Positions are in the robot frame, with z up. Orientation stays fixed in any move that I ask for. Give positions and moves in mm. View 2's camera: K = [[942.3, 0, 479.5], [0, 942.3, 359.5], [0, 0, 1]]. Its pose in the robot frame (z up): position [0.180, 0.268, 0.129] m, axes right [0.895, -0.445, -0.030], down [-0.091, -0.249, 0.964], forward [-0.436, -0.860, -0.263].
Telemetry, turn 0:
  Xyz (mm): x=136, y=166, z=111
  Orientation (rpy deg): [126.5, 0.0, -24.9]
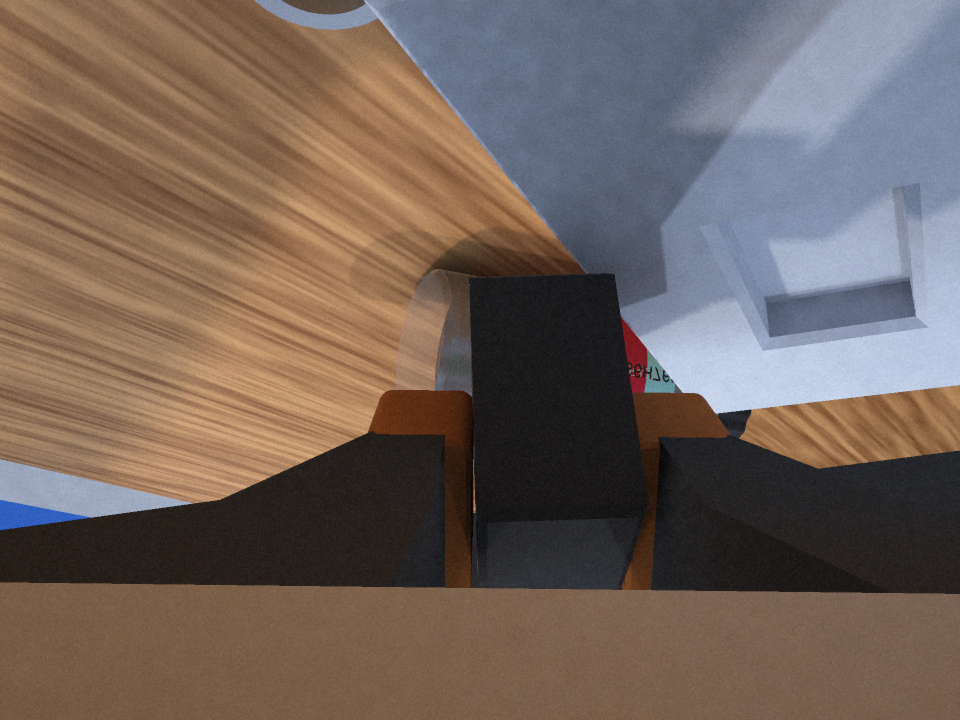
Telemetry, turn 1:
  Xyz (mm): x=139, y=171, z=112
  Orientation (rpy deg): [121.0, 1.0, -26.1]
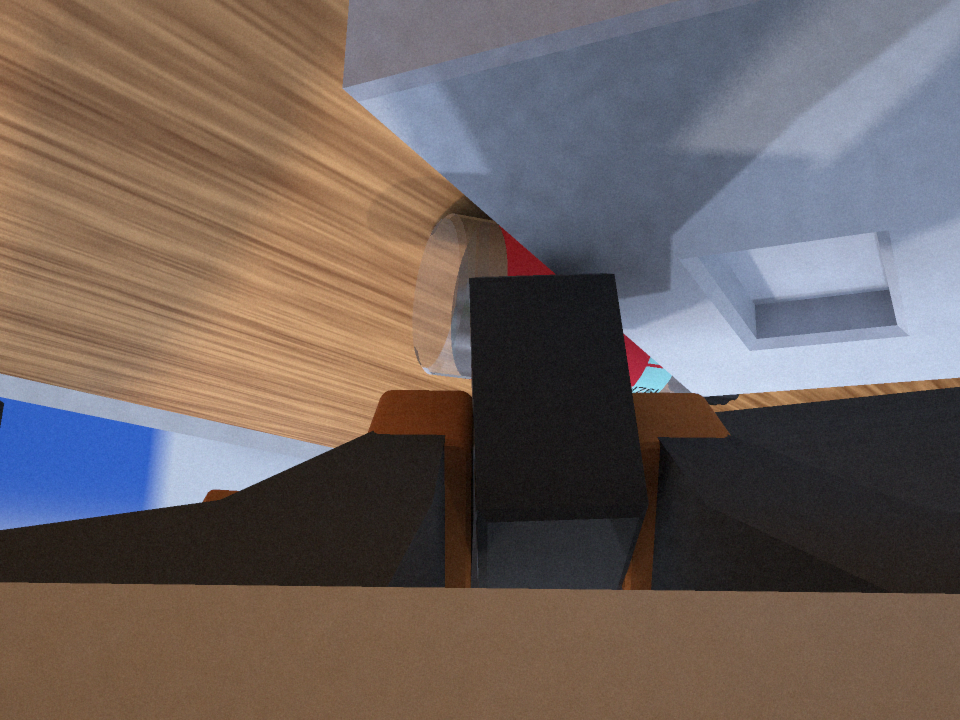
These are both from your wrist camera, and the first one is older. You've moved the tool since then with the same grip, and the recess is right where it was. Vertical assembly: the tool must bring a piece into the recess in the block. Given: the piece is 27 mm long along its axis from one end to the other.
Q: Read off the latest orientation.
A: [121.0, 1.0, -26.1]
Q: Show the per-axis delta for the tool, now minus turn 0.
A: x=3, y=5, z=1
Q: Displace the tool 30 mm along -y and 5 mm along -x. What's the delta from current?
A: x=-5, y=-30, z=0
